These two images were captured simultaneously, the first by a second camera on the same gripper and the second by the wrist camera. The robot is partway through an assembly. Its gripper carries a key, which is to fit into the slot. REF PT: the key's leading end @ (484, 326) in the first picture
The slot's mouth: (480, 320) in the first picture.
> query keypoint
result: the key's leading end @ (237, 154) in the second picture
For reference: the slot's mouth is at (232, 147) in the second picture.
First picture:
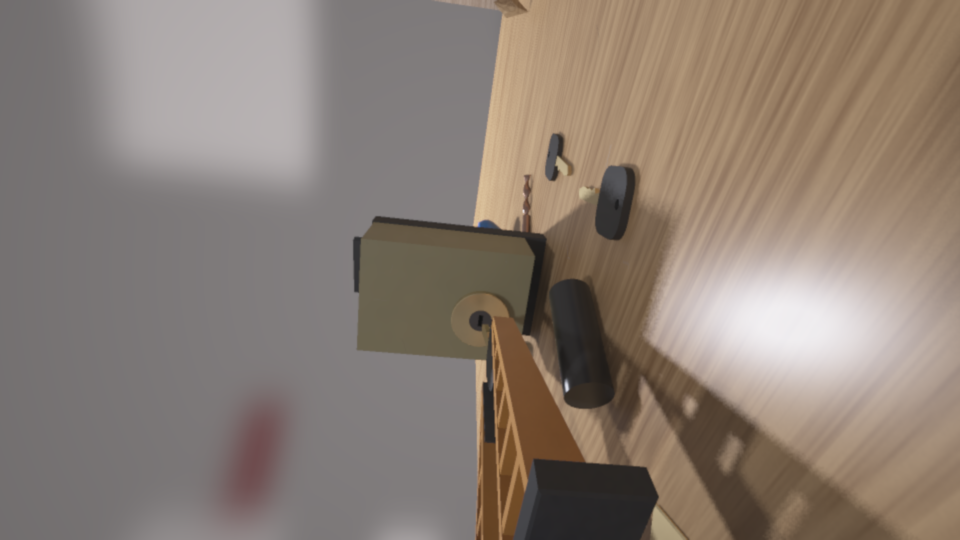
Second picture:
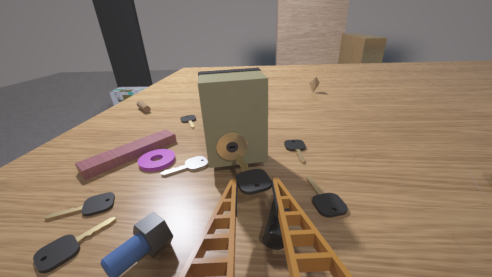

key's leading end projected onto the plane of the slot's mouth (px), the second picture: (236, 147)

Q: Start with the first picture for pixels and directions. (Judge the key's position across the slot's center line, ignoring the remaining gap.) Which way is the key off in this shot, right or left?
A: It's off to the right.

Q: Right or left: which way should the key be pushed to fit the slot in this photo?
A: It should be pushed to the left.
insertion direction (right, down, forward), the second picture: [-0.15, -0.44, 0.88]
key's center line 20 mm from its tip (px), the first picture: (488, 337)

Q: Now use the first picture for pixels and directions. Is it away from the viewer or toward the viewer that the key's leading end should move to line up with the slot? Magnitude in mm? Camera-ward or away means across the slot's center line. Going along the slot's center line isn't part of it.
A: away, 4 mm

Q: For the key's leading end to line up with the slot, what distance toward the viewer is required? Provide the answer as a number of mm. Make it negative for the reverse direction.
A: -4
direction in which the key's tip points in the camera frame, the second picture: [-0.33, -0.44, 0.84]
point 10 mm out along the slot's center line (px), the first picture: (481, 329)
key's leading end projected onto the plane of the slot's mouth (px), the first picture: (482, 314)

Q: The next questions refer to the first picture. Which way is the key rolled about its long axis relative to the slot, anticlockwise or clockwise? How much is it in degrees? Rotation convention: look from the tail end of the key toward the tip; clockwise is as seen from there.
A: 0°

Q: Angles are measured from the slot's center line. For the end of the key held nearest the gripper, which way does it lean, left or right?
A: right

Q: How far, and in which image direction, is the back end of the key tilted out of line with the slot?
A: 4° to the right
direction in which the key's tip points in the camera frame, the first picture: [-0.09, -0.15, 0.98]
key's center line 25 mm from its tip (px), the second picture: (246, 168)
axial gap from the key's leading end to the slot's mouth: 14 mm

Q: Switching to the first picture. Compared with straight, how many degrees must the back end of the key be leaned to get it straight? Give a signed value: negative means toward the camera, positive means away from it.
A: +10°
